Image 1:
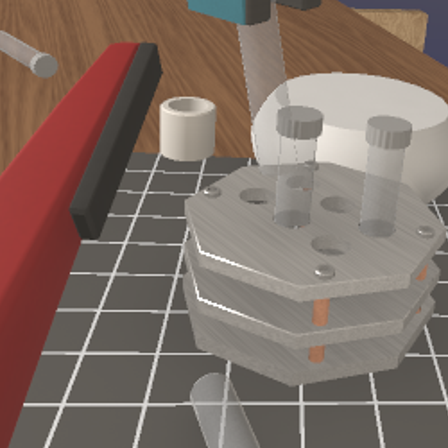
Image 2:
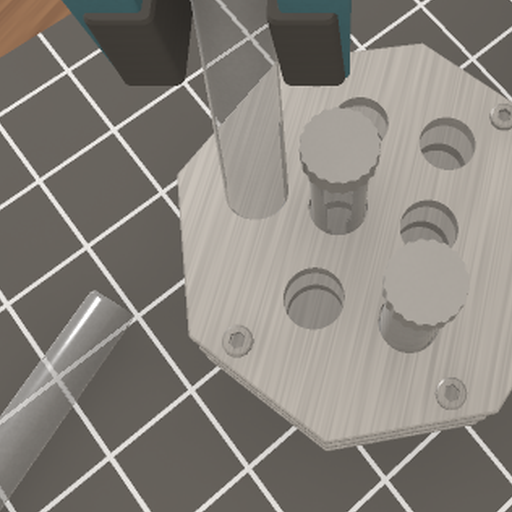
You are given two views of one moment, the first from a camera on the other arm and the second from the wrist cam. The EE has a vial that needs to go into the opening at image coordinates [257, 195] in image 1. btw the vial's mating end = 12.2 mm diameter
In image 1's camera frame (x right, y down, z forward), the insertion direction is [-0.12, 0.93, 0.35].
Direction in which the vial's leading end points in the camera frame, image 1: [0.10, 0.97, 0.23]
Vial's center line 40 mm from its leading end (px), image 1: (260, 45)
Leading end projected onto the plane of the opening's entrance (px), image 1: (274, 241)
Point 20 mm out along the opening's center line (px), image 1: (260, 145)
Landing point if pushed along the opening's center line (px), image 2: (265, 230)
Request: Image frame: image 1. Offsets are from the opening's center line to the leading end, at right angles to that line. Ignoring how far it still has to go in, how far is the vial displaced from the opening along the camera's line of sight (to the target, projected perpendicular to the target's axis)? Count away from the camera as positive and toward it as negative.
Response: -33 mm
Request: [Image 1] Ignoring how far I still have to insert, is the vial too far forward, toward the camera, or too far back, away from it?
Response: It's too far forward.
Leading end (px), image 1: (279, 170)
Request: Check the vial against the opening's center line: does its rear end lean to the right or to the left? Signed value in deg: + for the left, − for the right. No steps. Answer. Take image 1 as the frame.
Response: 12
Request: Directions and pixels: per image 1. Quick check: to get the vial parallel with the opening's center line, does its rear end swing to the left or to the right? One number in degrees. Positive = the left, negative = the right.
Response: -12
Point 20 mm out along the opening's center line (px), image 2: (363, 87)
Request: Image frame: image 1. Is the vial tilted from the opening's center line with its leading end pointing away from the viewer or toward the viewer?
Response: Toward
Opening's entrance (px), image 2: (360, 122)
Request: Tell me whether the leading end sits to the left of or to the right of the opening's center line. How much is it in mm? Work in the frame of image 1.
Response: Right, 7 mm
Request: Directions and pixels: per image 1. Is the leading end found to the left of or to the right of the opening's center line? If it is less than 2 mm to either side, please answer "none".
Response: Right
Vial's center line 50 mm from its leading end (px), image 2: (235, 20)
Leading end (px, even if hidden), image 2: (257, 195)
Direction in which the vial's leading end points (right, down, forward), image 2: [-0.05, 0.64, 0.77]
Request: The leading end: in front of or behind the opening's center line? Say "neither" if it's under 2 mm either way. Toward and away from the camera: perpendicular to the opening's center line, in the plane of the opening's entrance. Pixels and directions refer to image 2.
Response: In front
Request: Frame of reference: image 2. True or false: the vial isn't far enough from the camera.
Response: True
